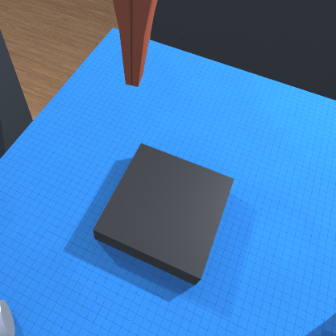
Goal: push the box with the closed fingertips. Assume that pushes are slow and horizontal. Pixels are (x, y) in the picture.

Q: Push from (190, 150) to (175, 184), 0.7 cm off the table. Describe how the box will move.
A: It slides along with almost no turn.
